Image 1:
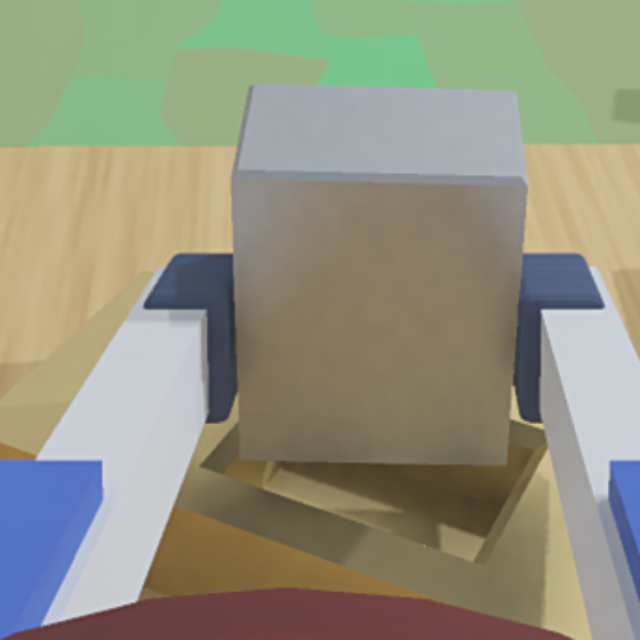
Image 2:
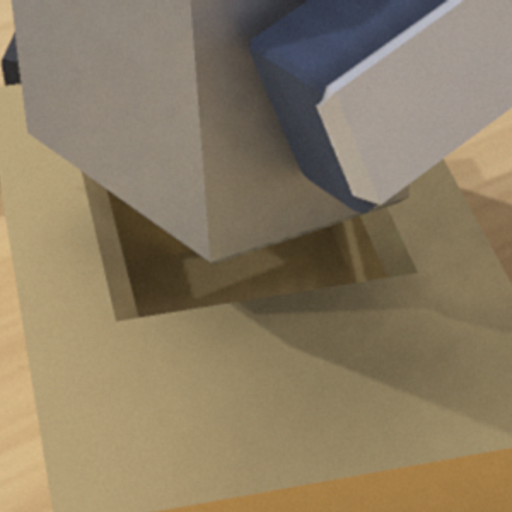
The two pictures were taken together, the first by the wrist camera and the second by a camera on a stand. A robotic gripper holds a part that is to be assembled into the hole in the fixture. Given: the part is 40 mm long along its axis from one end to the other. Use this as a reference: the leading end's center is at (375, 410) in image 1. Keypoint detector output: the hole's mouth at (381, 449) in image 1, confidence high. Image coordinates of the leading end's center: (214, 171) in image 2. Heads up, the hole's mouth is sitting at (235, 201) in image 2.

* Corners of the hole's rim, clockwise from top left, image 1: (303, 364), (536, 437), (474, 548), (221, 461)
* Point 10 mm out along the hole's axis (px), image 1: (385, 383)
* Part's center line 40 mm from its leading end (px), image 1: (381, 129)
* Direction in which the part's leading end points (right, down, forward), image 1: [-0.03, 0.88, 0.48]
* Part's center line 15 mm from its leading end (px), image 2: (202, 8)
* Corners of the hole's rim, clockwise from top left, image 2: (96, 143), (319, 111), (389, 265), (137, 306)
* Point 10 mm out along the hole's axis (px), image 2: (222, 98)
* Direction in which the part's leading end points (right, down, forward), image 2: [-0.01, 0.83, 0.55]
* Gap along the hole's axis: 4 mm
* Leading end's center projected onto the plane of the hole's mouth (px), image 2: (220, 213)
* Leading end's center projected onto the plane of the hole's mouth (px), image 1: (374, 436)
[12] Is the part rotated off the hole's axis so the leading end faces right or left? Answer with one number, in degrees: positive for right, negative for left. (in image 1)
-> +1
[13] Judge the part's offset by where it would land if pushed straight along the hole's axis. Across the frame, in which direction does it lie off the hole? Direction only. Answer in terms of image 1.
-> left
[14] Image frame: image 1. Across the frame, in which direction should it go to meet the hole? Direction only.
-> right
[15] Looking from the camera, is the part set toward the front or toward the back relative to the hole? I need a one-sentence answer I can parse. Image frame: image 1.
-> It is set toward the back.
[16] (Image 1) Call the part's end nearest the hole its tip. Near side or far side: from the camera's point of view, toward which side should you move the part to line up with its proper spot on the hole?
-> Near side
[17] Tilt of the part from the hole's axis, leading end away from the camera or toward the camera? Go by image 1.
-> Away
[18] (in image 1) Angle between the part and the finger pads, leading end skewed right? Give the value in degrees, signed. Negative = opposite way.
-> -2
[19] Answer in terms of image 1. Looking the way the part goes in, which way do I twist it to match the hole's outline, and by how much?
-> Clockwise, 23°
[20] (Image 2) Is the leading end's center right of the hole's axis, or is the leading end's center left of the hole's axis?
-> Left
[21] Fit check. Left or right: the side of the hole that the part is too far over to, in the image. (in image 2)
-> Left
